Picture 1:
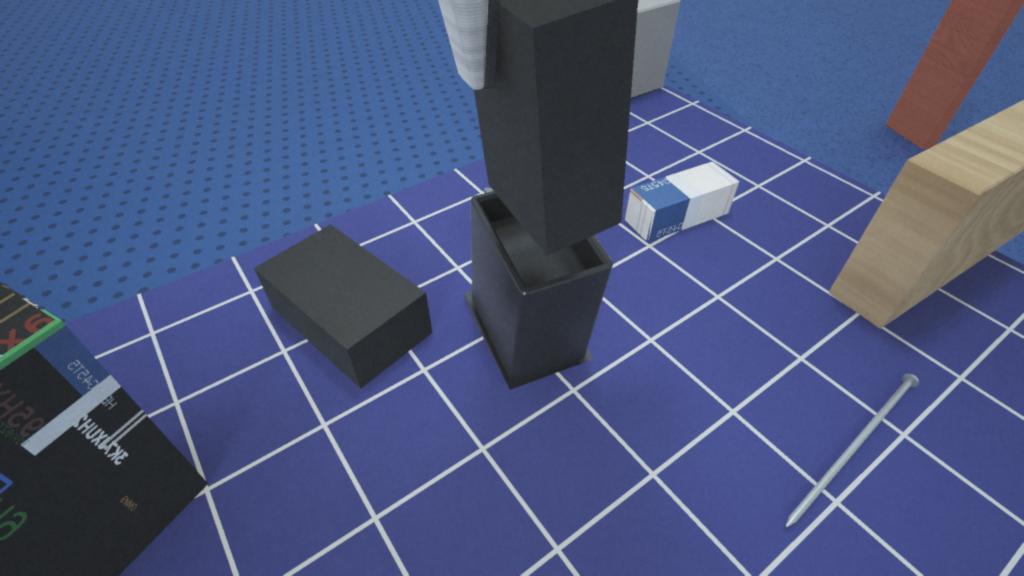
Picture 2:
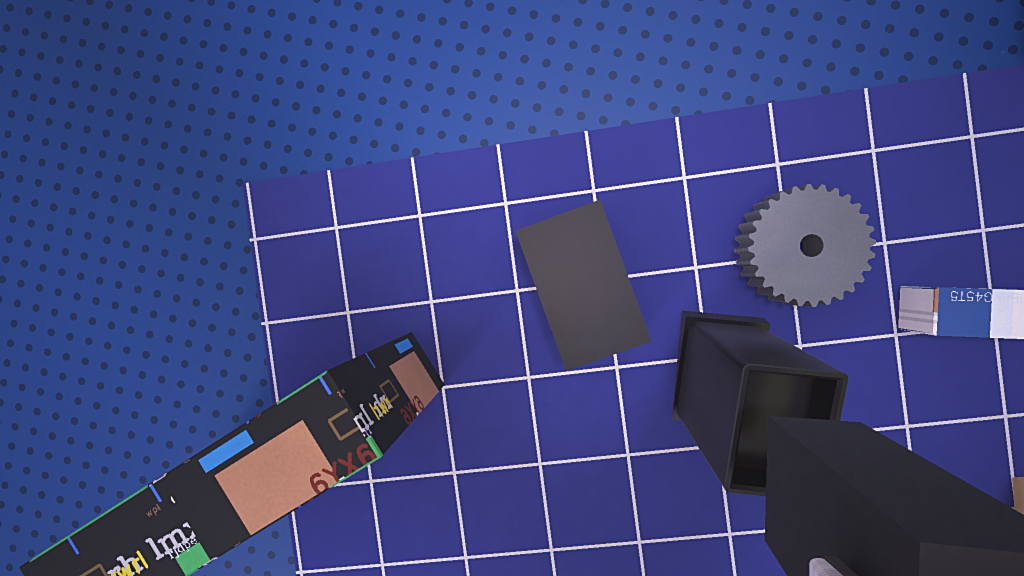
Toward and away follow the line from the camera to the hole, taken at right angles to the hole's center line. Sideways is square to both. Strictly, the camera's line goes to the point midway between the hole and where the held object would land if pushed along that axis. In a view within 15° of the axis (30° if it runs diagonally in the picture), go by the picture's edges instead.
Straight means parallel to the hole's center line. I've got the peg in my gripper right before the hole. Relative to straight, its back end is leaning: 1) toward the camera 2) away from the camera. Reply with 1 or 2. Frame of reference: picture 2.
1
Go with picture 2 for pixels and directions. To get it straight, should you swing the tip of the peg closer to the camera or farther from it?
closer
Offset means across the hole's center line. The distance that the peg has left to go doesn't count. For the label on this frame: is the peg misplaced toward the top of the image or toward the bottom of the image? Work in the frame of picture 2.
Bottom
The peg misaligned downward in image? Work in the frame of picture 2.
Yes
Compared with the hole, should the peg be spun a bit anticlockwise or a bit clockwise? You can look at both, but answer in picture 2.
clockwise
